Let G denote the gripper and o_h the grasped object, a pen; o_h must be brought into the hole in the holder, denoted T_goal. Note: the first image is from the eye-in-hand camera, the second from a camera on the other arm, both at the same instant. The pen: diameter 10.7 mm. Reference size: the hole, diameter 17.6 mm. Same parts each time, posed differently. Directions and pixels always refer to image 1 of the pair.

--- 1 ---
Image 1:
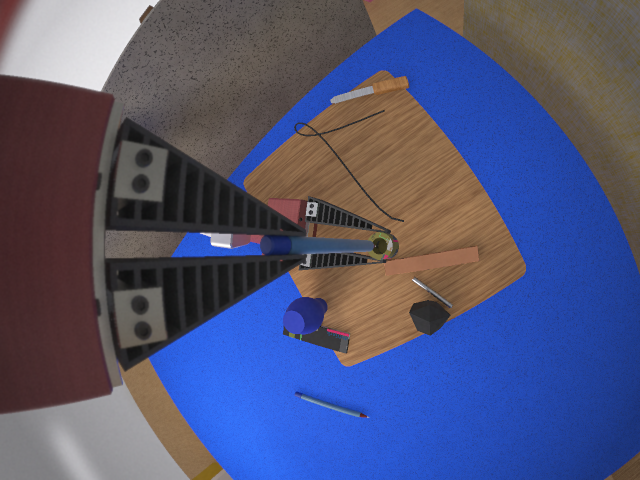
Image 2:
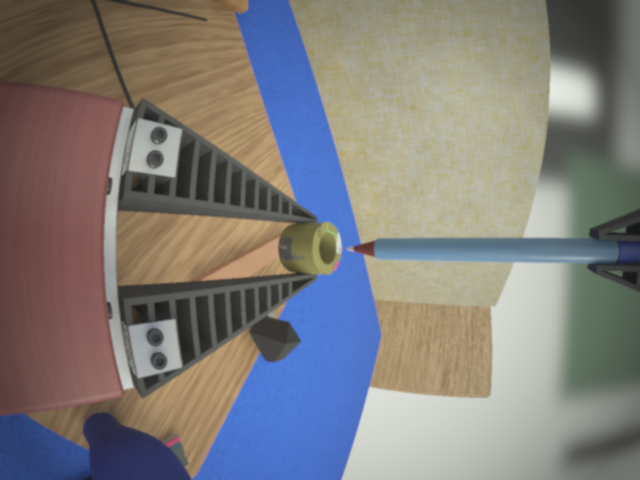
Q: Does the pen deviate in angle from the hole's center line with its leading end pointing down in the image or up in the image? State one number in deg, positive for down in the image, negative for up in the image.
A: 0

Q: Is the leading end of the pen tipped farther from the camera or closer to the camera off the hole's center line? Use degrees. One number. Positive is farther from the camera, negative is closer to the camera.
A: 0

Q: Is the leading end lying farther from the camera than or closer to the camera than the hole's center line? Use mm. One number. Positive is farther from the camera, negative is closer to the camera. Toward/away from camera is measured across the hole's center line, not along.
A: 0.0
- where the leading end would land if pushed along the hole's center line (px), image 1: [379, 246]

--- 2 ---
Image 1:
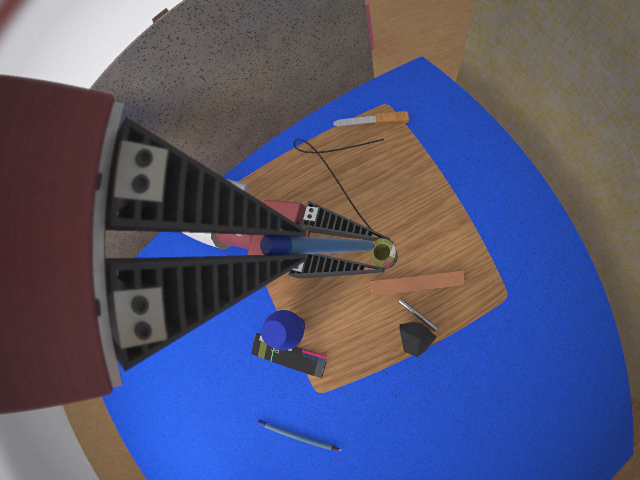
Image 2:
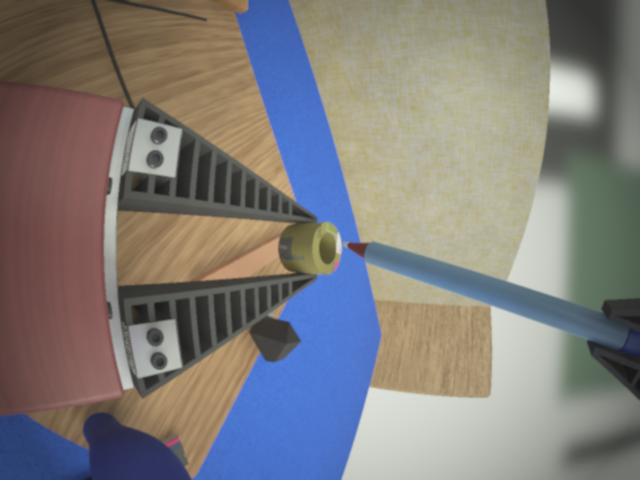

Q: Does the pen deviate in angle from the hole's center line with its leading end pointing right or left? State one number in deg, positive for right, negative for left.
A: 11

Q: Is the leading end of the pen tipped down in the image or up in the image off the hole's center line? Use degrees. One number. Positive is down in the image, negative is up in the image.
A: -11

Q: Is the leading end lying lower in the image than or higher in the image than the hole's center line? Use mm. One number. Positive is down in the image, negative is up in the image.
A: -4.1
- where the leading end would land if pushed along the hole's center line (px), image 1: [377, 248]

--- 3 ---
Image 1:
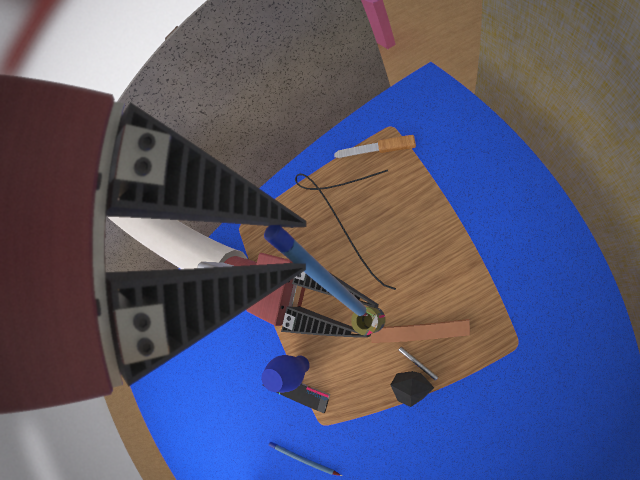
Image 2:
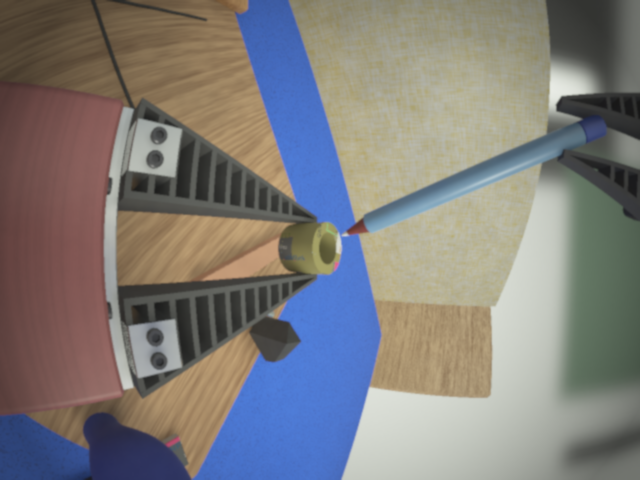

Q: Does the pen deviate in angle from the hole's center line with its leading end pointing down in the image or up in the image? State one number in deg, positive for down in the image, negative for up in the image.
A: 19

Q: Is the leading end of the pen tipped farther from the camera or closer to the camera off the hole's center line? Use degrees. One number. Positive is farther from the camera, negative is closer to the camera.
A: 6

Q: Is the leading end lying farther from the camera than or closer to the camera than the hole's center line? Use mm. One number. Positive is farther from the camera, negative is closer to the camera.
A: -6.5
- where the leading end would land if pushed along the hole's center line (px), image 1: [369, 315]

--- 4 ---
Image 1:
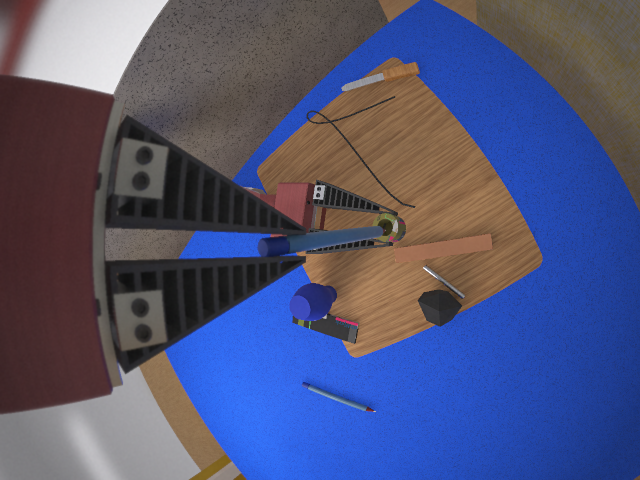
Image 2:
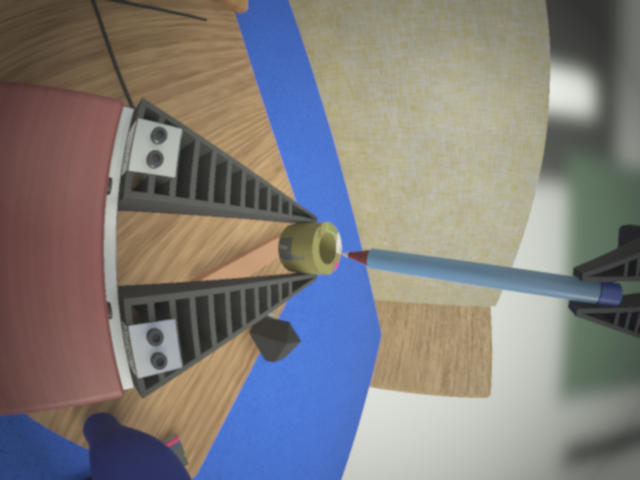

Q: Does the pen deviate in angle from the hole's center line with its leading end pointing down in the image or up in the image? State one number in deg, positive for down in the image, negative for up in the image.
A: -7

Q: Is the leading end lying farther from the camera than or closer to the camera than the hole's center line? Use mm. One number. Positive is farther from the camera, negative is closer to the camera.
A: -4.2
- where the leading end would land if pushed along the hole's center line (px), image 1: [388, 230]

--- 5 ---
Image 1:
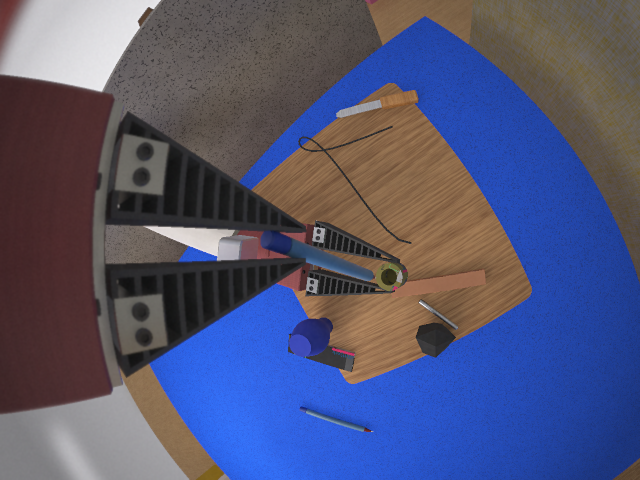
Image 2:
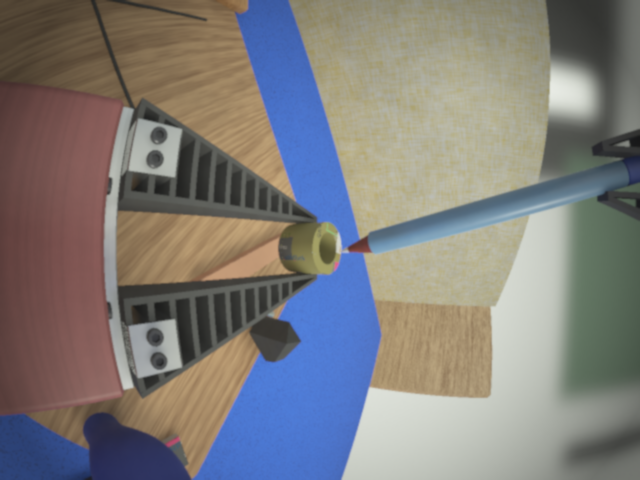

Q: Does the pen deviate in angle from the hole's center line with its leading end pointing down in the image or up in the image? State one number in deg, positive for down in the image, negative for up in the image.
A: 13

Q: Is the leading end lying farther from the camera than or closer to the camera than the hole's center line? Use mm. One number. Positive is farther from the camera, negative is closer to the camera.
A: 9.1
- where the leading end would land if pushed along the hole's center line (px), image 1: [380, 276]
